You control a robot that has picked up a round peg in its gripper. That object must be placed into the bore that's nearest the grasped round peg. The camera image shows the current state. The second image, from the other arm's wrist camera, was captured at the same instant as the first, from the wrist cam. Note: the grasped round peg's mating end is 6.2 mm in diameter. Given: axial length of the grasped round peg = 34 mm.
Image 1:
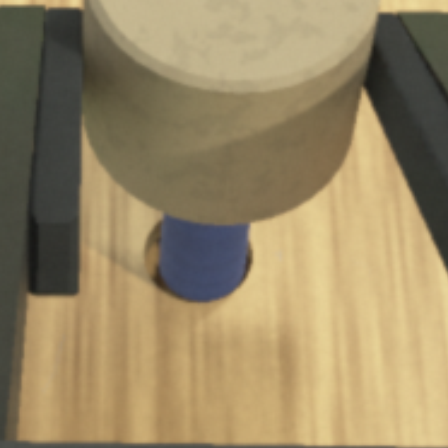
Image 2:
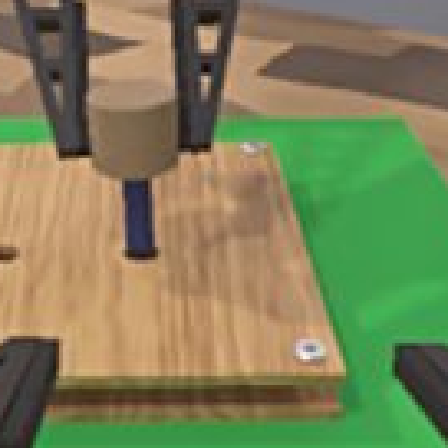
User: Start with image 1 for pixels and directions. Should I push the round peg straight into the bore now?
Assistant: No. Swing the round peg's upper end 3 deg left, pivoting on its tip. Move the round peg 1.3 mm away from the camera. Then push it straight in.
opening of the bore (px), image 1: [198, 254]
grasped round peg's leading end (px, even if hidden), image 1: [201, 268]
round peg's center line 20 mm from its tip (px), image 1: [218, 108]
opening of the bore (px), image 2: [141, 252]
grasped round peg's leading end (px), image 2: [140, 248]
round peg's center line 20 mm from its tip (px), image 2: [135, 161]
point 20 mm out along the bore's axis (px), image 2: [140, 164]
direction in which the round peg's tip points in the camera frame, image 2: [0.04, 0.86, 0.51]
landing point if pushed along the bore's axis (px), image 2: [140, 249]
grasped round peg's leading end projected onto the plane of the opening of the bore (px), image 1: [201, 270]

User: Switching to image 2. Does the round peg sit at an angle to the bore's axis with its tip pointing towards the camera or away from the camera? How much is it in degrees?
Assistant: 0 deg
